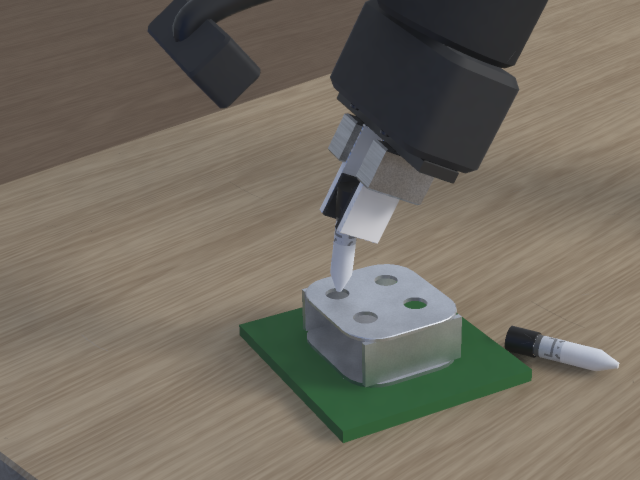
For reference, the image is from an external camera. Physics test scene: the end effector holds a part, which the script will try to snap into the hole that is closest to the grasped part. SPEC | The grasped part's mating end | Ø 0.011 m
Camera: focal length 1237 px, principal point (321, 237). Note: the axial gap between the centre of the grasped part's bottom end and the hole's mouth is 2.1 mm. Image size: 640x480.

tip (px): (338, 290)
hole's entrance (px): (337, 293)
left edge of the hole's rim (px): (325, 293)
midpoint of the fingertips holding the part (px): (348, 227)
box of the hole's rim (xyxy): [325, 288, 349, 299]
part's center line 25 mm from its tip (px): (344, 246)
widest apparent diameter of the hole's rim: 24 px
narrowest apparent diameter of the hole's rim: 11 px
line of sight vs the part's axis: 62°
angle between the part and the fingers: 21°
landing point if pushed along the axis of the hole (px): (339, 294)
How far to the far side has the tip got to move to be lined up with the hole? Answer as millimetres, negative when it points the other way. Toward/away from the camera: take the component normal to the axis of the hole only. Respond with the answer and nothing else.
0.8
